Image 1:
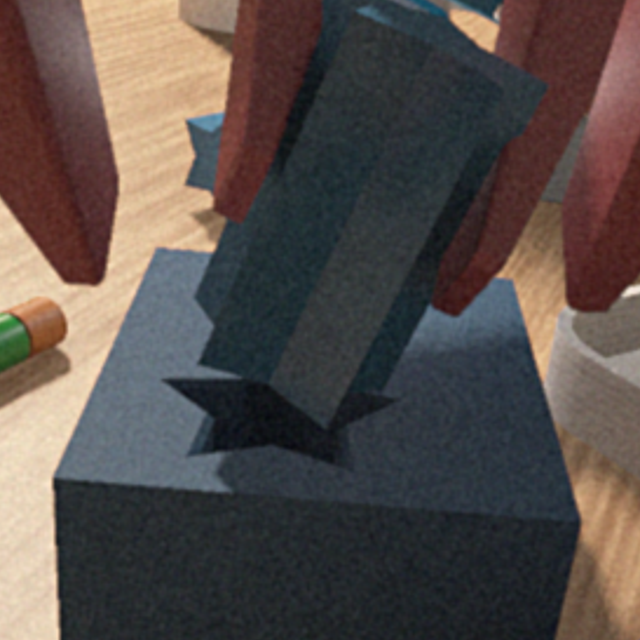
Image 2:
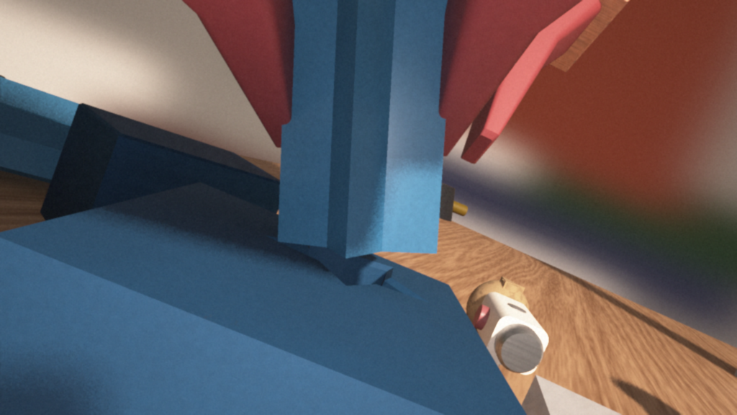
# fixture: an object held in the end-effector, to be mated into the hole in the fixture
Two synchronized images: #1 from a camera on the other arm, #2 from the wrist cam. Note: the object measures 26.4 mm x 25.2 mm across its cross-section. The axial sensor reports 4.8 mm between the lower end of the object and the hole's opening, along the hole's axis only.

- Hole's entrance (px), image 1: (278, 408)
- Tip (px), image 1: (281, 358)
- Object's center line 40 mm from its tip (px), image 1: (429, 53)
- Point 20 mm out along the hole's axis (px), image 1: (288, 253)
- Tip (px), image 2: (359, 243)
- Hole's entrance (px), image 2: (348, 263)
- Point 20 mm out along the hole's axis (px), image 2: (392, 159)
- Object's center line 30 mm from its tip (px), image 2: (368, 64)
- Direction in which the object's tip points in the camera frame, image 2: [-0.05, 0.99, 0.11]
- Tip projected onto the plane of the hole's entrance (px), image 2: (349, 268)
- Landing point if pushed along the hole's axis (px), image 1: (279, 392)
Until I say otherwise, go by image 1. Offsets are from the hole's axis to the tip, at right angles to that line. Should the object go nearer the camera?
Yes
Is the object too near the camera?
No
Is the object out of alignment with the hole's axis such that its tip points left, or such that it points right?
Left
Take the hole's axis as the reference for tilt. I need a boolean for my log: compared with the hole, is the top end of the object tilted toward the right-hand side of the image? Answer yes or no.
yes
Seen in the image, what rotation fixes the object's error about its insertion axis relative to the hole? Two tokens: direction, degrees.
anticlockwise 8
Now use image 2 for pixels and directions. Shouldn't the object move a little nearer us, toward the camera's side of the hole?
No
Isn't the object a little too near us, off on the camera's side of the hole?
Yes
